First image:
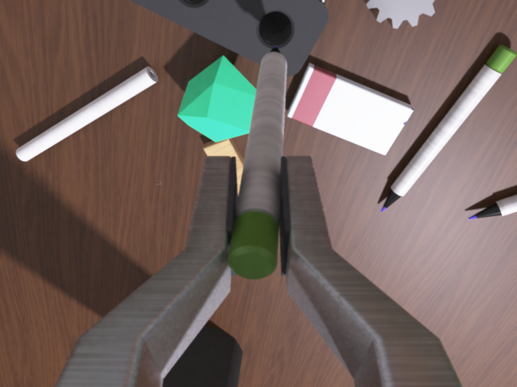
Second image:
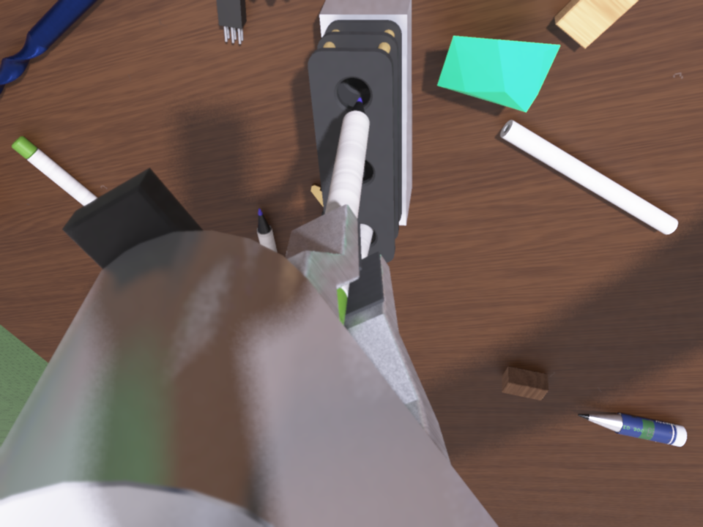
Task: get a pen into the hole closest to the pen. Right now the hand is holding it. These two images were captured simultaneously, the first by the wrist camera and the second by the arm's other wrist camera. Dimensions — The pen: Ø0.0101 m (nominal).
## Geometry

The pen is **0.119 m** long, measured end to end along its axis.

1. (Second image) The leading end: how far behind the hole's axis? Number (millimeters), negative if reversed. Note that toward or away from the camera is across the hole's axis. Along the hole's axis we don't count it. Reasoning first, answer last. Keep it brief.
The second image: leading end at [359, 98], hole at [353, 95]
The first image: leading end at [275, 46], hole at [275, 29]
Let g be the gap along the axis, d the offset away from the second image's camera, and s the offset to the right in the second image
s ≈ 3.1 mm
In the second image it looks 0.3 mm out along the axis: 0.46 g + 0.89 d - 0.01 s = 0.3
In the first image it looks 6.6 mm out along the axis: 0.26 g - 0.81 d + 0.53 s = 6.6
Solving: g = 7.7 mm, d = -3.6 mm
Answer: -3.6
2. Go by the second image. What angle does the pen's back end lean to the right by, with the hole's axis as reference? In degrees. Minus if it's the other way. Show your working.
Leading end at [359, 98]
50 mm back along its center line: [348, 170]
If it were straight, that would be at [335, 165]
The difference has a component of 13.7 px to the right
At about 2.97 px/mm, that's 13.7 / 2.97 = 4.6 mm
Its back end leans asin(4.6 / 50) = 5° that way, so its leading end points to the left
Answer: +5
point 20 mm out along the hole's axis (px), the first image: [277, 43]
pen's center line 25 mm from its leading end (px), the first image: [273, 71]
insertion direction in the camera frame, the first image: [0.00, -0.59, 0.81]
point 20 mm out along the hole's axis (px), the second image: [344, 118]
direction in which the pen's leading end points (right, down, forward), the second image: [0.09, -0.69, 0.72]
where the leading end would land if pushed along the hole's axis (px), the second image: [363, 90]
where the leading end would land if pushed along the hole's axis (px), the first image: [275, 41]
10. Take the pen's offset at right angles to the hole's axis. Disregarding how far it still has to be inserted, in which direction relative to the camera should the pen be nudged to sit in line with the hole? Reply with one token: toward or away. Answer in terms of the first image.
toward
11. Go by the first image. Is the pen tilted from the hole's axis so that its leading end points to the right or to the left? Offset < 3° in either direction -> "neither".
right
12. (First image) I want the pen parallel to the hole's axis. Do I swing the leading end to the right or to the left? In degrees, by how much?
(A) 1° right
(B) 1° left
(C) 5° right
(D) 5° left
D
